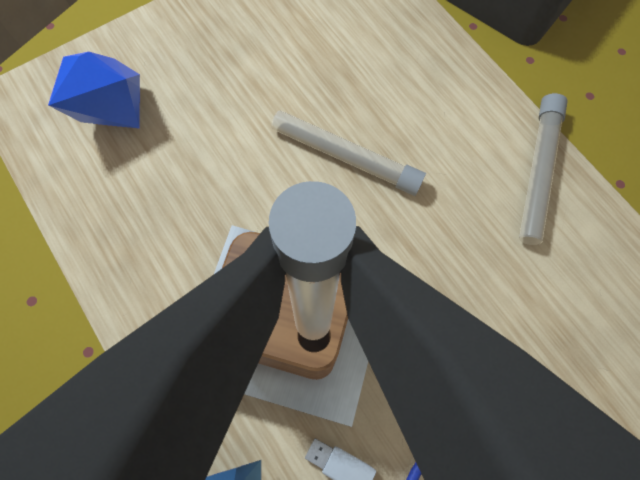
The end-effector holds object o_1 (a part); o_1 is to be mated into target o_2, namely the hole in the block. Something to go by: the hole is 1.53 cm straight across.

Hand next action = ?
It's lined up and straight, so push it straight in.
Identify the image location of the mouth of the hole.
[314, 335]
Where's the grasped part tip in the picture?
[313, 322]
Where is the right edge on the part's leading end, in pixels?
[329, 322]
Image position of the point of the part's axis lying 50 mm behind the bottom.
[313, 292]
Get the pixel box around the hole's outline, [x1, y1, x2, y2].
[297, 318, 330, 352]
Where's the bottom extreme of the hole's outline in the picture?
[314, 352]
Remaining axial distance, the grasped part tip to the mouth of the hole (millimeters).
Unclear from nearly end-on: roughly 23 to 48 mm. A side view would help.
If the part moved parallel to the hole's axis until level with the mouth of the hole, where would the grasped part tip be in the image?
[313, 334]
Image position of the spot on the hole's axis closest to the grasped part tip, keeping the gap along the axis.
[314, 322]
